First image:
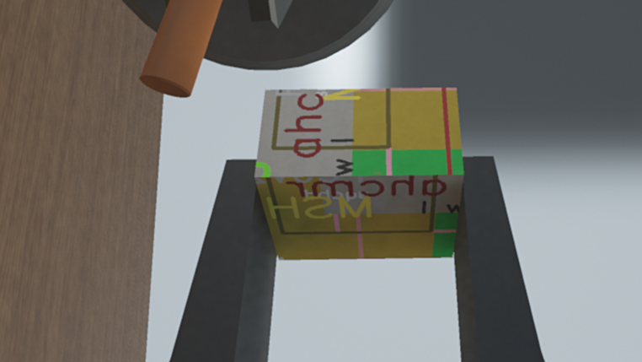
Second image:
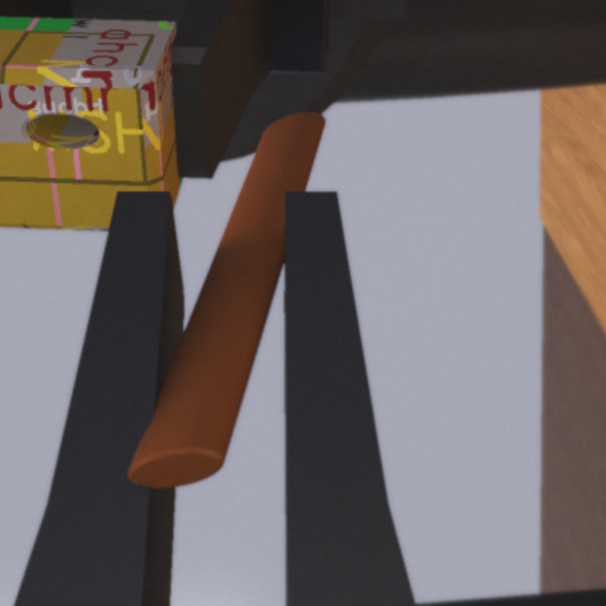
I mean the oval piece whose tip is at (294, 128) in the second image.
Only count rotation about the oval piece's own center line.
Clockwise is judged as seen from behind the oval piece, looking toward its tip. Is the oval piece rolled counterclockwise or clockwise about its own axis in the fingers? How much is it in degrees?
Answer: counterclockwise, 24°
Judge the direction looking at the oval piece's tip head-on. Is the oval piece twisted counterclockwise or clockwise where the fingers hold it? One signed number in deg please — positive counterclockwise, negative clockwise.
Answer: -24
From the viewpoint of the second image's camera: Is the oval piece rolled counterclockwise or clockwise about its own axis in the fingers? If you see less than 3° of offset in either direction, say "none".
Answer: counterclockwise
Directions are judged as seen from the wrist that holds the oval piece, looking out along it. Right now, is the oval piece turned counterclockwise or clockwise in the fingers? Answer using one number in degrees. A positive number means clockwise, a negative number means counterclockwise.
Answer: -24
